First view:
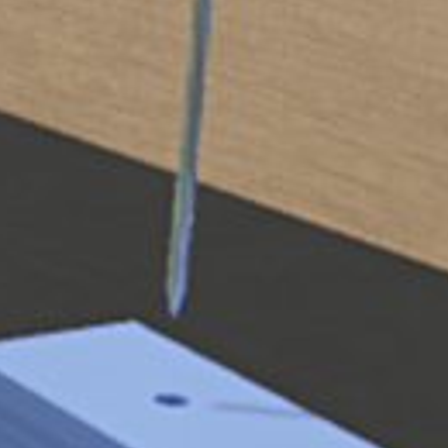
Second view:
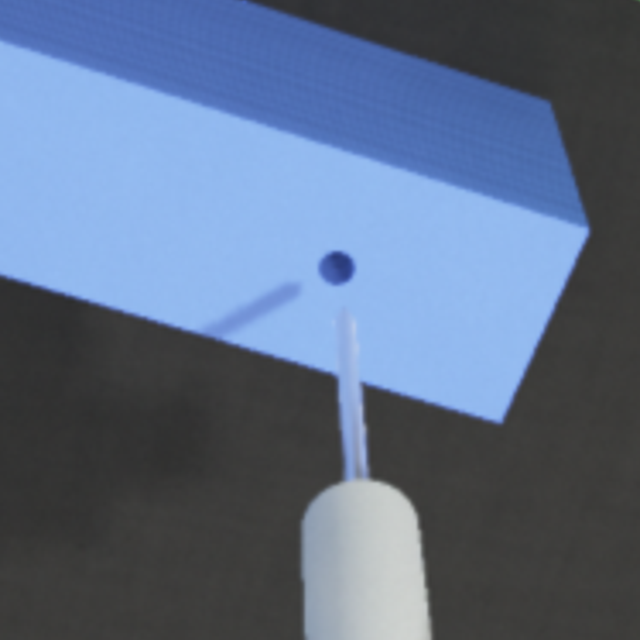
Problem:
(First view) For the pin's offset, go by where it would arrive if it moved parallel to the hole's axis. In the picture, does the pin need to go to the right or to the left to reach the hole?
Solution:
It needs to go to the right.
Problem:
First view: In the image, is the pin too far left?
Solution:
Yes
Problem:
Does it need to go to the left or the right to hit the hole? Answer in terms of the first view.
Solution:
right
